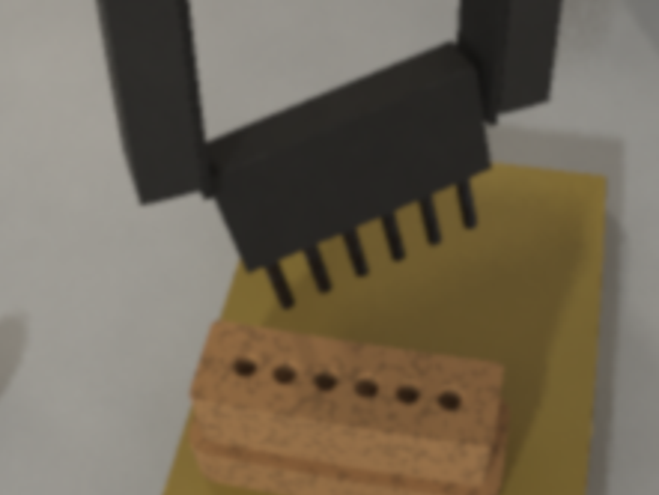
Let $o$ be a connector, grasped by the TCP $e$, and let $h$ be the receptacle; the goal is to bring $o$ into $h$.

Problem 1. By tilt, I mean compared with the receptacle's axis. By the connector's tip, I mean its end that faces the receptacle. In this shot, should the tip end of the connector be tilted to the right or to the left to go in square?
It should be tilted to the left.

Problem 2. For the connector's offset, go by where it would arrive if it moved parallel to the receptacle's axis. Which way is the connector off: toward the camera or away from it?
Away from the camera, 15 mm.

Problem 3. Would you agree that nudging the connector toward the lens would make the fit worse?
No

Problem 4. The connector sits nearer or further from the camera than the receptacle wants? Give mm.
Further, 15 mm.

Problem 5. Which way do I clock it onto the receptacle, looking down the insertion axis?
Clockwise

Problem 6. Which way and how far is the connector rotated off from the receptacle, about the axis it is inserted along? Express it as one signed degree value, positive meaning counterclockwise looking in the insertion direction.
+33°

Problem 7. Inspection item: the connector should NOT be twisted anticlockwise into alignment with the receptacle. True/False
True

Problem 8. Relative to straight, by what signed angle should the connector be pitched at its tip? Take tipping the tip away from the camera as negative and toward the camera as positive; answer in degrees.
-4°

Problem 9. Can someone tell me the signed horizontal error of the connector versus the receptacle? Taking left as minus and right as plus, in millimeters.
+5 mm
